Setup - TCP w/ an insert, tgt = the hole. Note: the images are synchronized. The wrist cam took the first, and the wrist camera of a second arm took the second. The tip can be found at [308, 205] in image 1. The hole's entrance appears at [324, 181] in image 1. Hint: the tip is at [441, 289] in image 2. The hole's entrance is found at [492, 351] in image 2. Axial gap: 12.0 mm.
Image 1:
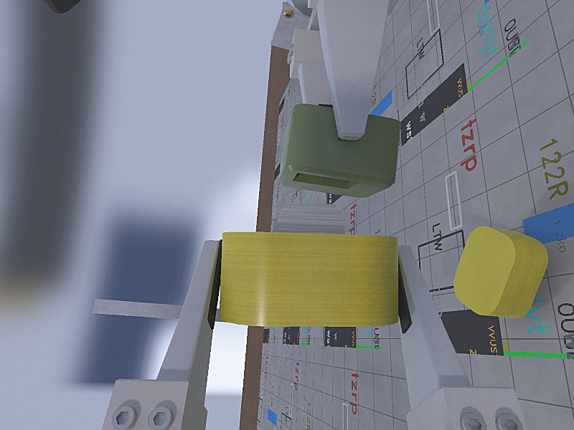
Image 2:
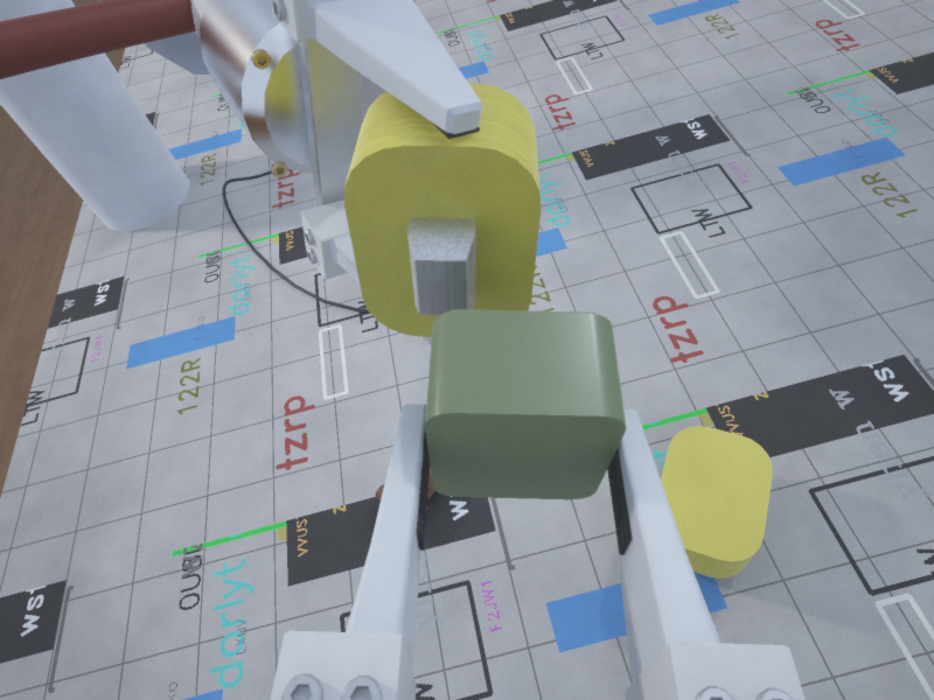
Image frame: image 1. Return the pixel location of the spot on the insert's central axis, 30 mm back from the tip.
[306, 291]

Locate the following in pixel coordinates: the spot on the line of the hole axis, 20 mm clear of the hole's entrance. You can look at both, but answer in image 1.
[317, 232]

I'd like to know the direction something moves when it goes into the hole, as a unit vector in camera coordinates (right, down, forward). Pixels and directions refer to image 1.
[0.13, -0.99, 0.11]

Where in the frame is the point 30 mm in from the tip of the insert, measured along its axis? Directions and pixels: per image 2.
[448, 207]

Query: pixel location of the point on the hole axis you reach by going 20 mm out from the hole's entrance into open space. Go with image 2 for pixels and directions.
[492, 282]

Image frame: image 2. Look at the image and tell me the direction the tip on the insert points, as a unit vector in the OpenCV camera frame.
[-0.03, 0.76, -0.64]

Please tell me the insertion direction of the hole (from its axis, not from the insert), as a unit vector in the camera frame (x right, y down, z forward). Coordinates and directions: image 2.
[-0.03, 0.83, -0.56]

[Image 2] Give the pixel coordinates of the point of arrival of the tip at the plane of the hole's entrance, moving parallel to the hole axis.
[438, 332]

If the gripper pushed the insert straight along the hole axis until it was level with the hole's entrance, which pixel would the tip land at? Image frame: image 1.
[312, 172]

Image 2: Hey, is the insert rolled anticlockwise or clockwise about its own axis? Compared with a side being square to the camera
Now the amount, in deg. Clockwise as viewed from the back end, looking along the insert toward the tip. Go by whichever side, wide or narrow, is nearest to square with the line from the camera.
clockwise, 6°

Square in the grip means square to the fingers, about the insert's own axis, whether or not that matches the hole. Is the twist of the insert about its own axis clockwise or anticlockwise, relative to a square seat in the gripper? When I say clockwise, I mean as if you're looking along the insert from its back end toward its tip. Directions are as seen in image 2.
clockwise

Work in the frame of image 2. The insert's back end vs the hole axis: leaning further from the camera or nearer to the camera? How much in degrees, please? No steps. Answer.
further, 6°

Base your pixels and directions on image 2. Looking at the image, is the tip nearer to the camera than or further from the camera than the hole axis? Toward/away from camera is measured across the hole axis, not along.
nearer

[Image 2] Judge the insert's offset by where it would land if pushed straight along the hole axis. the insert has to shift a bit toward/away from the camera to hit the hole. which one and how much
away, 6.6 mm

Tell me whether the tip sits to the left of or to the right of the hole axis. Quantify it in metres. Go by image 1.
left, 0.0048 m

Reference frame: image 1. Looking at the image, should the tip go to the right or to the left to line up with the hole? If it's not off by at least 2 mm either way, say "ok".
right
